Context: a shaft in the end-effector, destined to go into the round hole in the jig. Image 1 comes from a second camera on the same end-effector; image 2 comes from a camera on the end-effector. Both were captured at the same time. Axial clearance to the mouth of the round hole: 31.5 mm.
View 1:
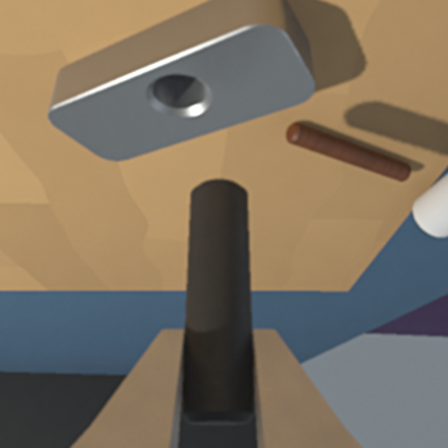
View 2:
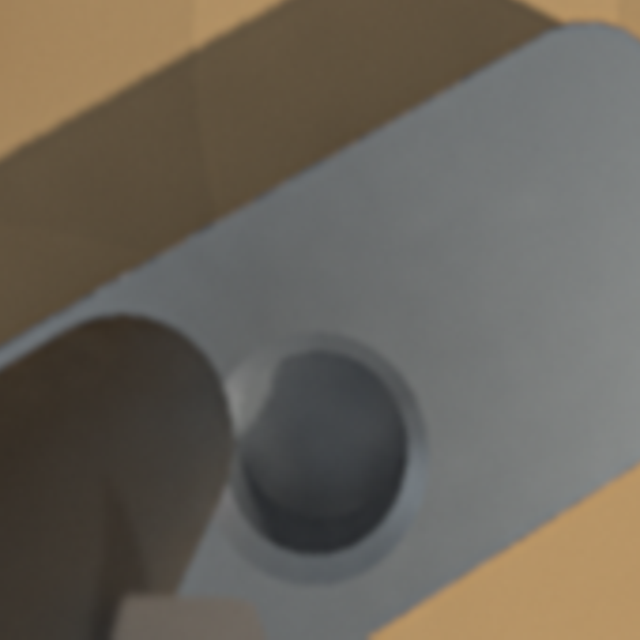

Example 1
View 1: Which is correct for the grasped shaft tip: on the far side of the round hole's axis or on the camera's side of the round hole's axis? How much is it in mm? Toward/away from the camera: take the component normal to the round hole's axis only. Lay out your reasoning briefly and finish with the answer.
View 1: tip at (219, 189), round hole at (179, 96)
View 2: tip at (119, 437), round hole at (315, 455)
Let g be the gap along the axis, d the offset away from view 1's camera, and s the offset to the right in view 1
s ≈ 14.1 mm
In view 1 it looks 28.4 mm out along the axis: 0.77 g + 0.63 d - 0.04 s = 28.4
In view 2 it looks 2.3 mm out along the axis: 0.21 g - 0.96 d + 0.18 s = 2.3
Solving: g = 31.7 mm, d = 7.2 mm
So: far side, 7.2 mm
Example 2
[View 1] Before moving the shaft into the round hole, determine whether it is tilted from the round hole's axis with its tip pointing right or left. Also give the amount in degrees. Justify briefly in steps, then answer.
Tip at (219, 189)
50 mm back along its center line: (218, 359)
If it were straight, that would be at (218, 359)
The difference has a component of 0.0 px right
At about 3.84 px/mm, that's 0.0 / 3.84 = 0.0 mm
Its rear end leans asin(0.0 / 50) = 0° that way
So: 0 degrees
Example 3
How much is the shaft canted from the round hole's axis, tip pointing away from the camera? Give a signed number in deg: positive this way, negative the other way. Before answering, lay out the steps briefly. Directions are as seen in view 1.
If it were straight, the shaft would be seen about 62° from end-on
It's seen about 62° from end-on
Its rear end leans 62 - 62 = 0°
So: 0
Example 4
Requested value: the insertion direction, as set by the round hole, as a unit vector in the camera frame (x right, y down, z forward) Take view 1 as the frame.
[0.00, -0.84, 0.54]
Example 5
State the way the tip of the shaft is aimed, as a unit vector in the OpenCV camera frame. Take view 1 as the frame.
[0.00, -0.84, 0.54]
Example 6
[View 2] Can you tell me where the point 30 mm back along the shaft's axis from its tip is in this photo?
(12, 556)
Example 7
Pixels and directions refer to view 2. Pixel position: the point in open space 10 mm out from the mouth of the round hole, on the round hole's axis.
(309, 481)
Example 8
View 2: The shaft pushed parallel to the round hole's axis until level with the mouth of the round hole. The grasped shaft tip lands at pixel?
(182, 367)
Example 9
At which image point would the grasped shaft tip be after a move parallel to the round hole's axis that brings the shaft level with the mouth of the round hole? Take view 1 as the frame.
(219, 110)
